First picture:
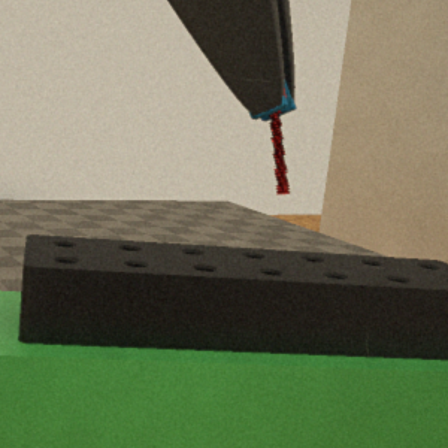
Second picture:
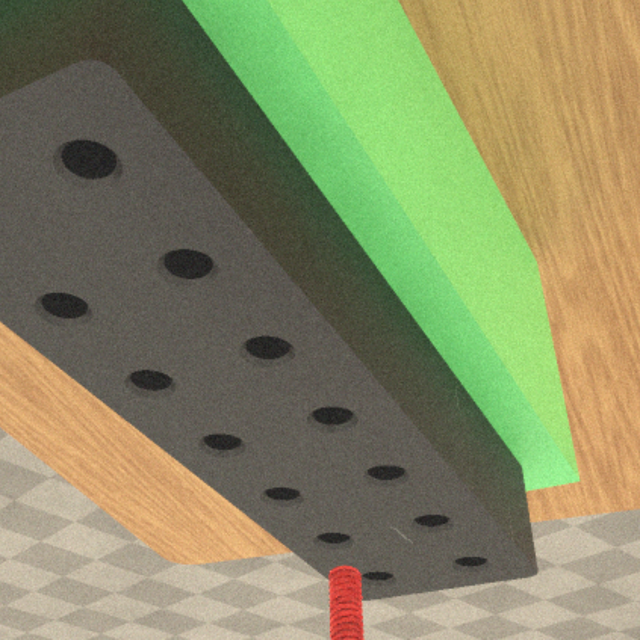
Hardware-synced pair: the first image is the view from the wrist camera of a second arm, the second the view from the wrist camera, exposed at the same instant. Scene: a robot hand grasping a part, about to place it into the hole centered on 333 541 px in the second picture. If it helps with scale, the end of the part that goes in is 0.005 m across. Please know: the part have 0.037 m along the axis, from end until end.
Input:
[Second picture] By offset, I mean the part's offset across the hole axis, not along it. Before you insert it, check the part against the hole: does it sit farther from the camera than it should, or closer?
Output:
Closer
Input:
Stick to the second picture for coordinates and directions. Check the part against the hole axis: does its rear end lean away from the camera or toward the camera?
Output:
Toward
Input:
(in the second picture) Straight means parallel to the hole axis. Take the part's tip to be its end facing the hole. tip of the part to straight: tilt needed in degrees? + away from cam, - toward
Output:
-14°
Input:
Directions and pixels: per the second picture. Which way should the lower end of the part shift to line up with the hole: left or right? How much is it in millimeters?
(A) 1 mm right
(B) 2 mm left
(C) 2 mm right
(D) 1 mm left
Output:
B
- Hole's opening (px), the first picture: (397, 279)
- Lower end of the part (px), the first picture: (283, 194)
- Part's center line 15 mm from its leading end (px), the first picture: (278, 150)
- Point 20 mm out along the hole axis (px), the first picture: (407, 219)
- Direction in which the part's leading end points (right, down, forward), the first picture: [0.12, 0.99, 0.10]
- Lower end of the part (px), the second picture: (344, 574)
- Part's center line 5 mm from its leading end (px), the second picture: (345, 604)
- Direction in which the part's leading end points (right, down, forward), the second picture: [0.05, -0.58, 0.82]
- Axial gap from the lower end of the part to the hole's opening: 22 mm
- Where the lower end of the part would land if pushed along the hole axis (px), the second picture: (342, 441)
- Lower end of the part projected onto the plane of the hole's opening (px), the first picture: (275, 258)
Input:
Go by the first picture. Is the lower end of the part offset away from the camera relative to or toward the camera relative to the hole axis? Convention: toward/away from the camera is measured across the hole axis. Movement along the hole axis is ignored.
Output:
Away
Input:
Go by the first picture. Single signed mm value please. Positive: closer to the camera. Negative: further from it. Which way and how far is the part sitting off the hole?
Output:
-4
